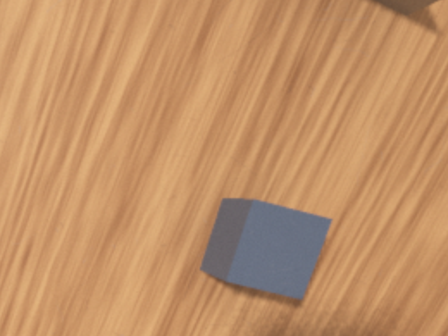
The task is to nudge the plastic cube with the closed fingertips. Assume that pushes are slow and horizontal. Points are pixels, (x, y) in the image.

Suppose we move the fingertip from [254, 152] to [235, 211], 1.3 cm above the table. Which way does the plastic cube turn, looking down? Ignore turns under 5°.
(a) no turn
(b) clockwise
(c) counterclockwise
c
